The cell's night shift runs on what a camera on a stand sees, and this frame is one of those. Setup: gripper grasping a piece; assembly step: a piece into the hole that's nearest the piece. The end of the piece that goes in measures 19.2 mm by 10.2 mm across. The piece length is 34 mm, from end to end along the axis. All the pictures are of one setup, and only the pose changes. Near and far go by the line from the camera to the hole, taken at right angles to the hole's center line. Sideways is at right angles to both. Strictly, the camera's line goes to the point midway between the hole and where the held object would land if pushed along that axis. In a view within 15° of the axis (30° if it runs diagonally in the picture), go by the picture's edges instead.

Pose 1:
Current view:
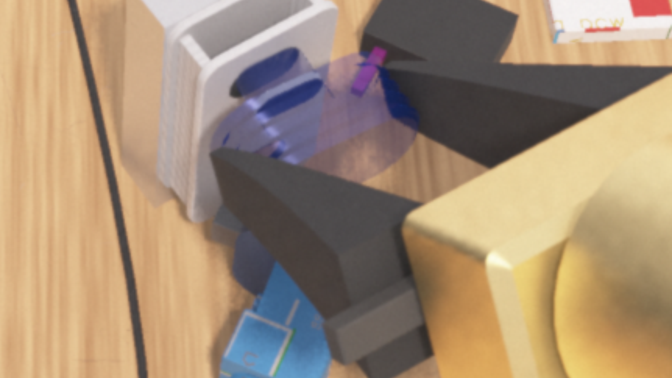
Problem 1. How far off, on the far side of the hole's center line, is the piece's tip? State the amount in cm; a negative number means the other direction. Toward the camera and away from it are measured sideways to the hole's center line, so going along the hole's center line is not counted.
-0.34
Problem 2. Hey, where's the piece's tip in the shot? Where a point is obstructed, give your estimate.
(267, 67)
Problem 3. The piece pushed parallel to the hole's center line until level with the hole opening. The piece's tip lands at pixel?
(265, 64)

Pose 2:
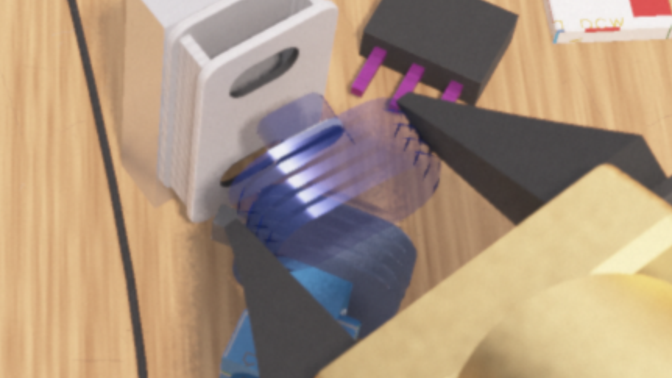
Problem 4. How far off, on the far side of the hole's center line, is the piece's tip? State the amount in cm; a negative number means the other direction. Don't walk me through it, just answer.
-0.45
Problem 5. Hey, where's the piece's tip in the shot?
(288, 112)
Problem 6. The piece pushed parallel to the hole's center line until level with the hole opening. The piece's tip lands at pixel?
(254, 71)
